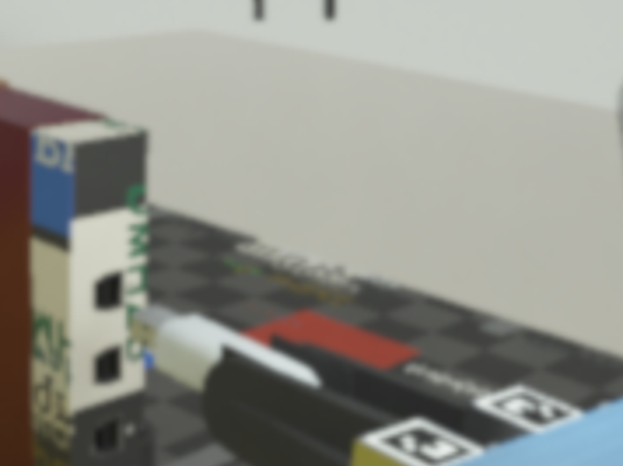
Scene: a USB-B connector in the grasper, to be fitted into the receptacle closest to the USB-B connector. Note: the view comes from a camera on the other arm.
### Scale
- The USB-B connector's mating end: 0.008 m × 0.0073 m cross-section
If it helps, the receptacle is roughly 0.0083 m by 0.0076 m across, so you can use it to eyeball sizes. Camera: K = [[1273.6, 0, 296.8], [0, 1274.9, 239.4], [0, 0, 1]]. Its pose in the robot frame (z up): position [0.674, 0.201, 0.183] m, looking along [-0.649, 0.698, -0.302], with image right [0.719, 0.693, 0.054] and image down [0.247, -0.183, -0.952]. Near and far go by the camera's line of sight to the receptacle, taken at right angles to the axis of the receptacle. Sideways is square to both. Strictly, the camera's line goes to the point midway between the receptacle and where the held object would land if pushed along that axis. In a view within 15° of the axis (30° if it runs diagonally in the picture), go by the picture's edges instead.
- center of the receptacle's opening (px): (108, 292)
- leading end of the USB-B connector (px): (142, 324)
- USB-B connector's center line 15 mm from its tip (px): (186, 346)
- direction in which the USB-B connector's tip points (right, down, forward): [-0.71, -0.28, 0.65]
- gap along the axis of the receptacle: 12 mm
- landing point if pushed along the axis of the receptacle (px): (108, 308)
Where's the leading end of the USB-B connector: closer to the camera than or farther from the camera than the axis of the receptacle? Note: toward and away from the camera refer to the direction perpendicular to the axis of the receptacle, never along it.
farther
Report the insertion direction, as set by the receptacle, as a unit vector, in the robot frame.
[-1.00, 0.00, 0.00]
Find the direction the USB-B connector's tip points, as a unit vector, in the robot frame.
[-1.00, 0.01, 0.03]
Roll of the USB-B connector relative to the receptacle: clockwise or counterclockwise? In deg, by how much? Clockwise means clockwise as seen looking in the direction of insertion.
Can't tell exactly from this view: somewhere between 16 degrees clockwise and 16 degrees counterclockwise. A closer look or another angle would help.
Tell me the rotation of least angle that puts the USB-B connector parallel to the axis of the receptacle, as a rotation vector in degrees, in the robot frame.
[0, -2, 0]
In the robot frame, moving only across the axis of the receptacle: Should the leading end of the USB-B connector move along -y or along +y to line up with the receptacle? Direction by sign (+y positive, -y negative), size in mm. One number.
0
